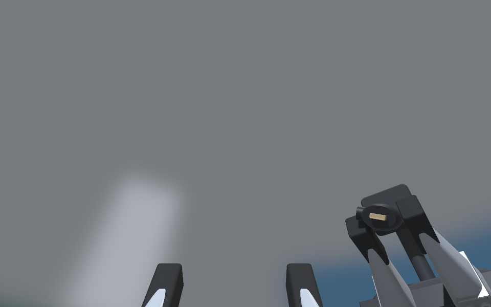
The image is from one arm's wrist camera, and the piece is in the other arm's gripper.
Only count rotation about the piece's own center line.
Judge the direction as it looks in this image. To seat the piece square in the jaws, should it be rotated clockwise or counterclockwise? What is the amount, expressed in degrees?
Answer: Counterclockwise, 30°
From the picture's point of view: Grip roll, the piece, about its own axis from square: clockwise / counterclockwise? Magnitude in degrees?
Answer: Clockwise, 30°
